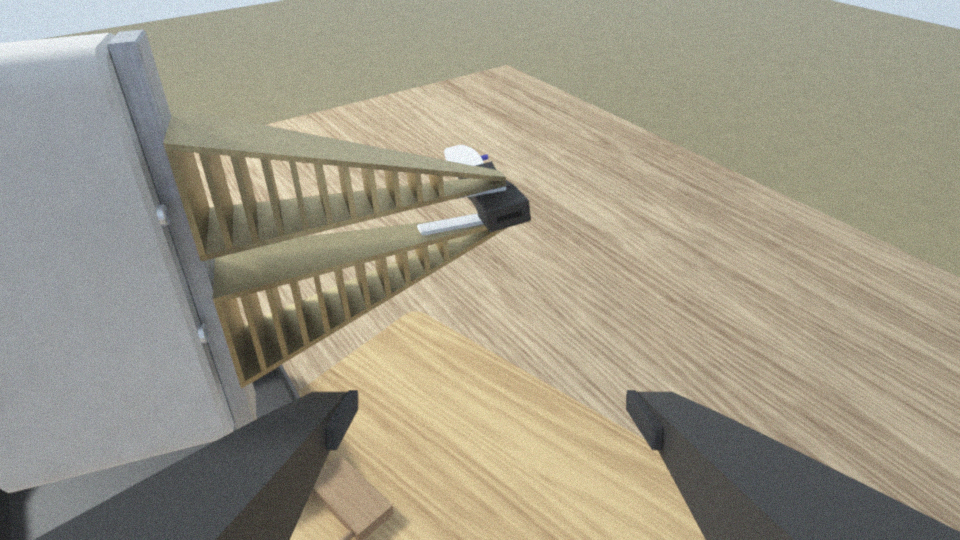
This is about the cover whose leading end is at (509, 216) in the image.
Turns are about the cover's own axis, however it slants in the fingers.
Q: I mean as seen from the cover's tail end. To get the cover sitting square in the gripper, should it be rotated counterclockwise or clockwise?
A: Counterclockwise
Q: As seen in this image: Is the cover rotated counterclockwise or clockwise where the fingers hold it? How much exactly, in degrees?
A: 6 degrees counterclockwise
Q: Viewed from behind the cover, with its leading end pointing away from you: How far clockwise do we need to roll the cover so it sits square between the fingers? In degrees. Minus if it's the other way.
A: -6
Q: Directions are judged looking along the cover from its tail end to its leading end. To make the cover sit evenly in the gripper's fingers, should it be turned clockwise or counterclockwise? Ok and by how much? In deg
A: 6 degrees counterclockwise
